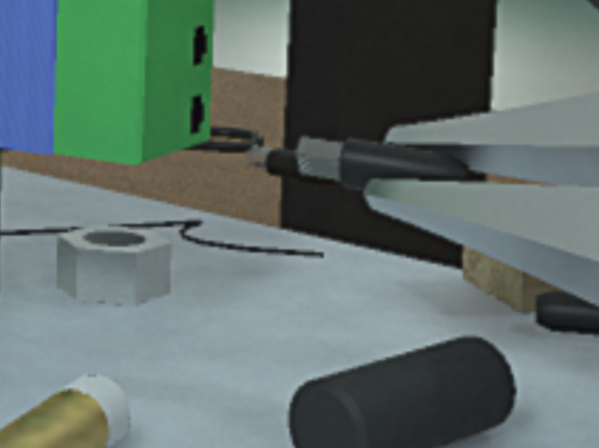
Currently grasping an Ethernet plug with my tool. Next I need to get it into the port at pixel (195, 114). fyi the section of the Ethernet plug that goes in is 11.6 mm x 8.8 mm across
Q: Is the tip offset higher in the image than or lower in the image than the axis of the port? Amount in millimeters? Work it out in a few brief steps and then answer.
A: Tip at (300, 155), port at (195, 114)
Gap along the axis ≈ 34.9 mm
Pushed straight in, it lands at (205, 142)
Its miss has a component of 26.6 px down in the image
Scale that way ≈ 2.95 px/mm
Offset = 26.6 / 2.95 = 9.0 mm
Answer: 9.0 mm lower

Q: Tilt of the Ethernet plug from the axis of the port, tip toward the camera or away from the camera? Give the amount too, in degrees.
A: 6 deg toward
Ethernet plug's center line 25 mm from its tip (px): (374, 167)
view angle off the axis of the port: 65 deg
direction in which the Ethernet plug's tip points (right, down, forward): [-0.91, -0.12, 0.40]
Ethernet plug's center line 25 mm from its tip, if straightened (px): (372, 164)
